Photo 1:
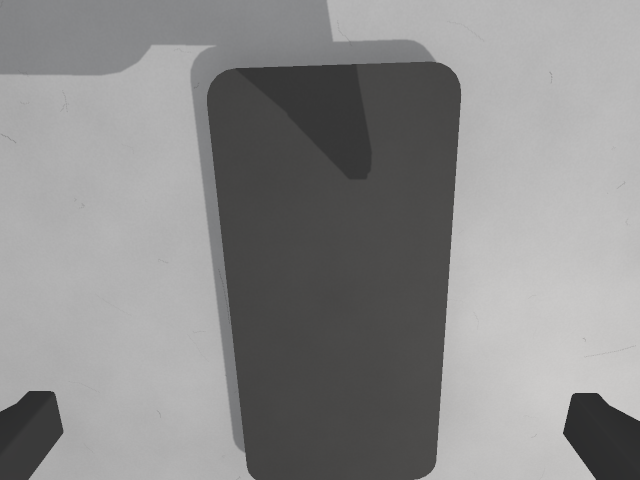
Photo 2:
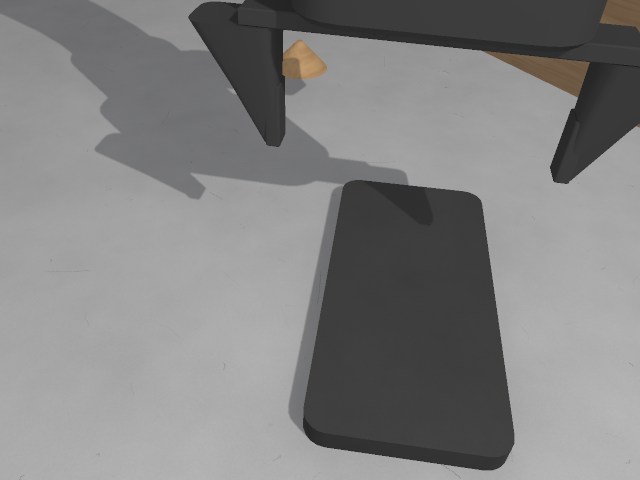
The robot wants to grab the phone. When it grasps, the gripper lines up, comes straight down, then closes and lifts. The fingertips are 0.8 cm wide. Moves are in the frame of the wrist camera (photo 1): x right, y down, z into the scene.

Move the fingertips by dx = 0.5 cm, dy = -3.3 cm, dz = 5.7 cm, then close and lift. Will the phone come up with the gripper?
Yes

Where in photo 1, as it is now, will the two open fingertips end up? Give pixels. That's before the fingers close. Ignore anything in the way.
[177, 247] and [487, 249]

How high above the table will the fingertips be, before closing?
0.6 cm

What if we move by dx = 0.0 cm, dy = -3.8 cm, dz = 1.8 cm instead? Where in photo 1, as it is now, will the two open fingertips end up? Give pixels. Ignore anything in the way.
[104, 231] and [524, 234]

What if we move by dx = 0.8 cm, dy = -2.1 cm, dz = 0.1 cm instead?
[102, 309] and [600, 311]
